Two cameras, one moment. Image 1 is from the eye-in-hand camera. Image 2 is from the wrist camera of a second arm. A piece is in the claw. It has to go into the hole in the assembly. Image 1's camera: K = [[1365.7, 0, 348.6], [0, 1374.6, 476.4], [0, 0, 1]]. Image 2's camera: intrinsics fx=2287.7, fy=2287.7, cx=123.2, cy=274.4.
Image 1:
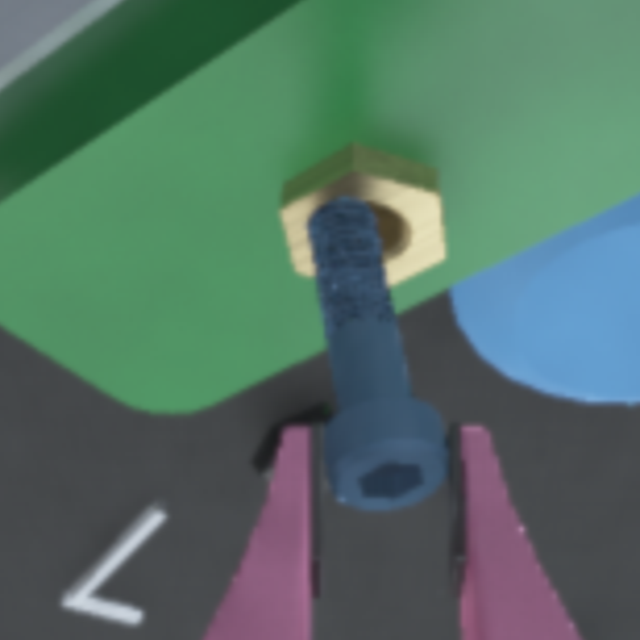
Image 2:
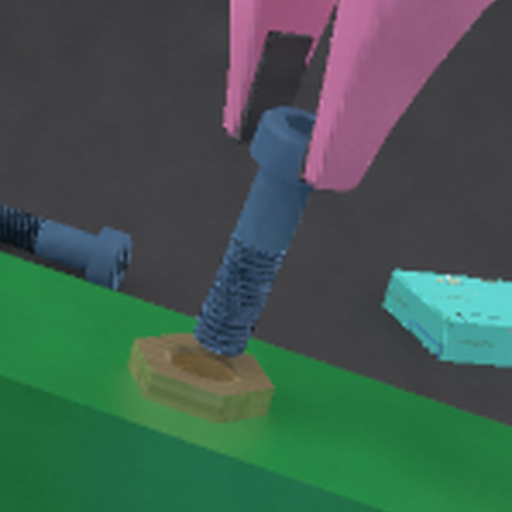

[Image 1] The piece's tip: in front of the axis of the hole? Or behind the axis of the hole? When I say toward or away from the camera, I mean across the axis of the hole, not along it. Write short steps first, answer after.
Image 1: tip at [339, 220], hole at [364, 235]
Image 2: tip at [218, 342], hole at [204, 363]
Let g be the gap along the axis, d the offset away from image 1's camera, and s the offset to the right in image 1
s ≈ -2.8 mm
In image 1 it looks -1.6 mm out along the axis: 0.74 g + 0.68 d + 0.01 s = -1.6
In image 2 it looks 3.4 mm out along the axis: 0.93 g - 0.25 d - 0.26 s = 3.4
Solving: g = 1.7 mm, d = -4.2 mm
So: in front

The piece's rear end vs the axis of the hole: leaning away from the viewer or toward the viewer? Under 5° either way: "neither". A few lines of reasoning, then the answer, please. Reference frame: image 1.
If it were straight, the piece would be seen about 47° from end-on
It's seen about 47° from end-on
Its rear end leans 47 - 47 = 0°
So: neither

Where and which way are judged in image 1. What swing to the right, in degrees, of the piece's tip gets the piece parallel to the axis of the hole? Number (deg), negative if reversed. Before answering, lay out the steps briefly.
Tip at [339, 220]
30 mm back along its center line: [383, 440]
If it were straight, that would be at [338, 442]
The difference has a component of 44.4 px to the right
At about 9.91 px/mm, that's 44.4 / 9.91 = 4.5 mm
Its rear end leans asin(4.5 / 30) = 9° that way, so its tip points to the left
So: 9
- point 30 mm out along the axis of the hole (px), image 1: [366, 451]
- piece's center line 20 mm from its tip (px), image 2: [268, 221]
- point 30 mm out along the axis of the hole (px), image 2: [261, 163]
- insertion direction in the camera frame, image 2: [-0.25, 0.91, 0.34]
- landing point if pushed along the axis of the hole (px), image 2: [215, 353]
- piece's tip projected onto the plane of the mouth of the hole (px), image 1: [340, 209]
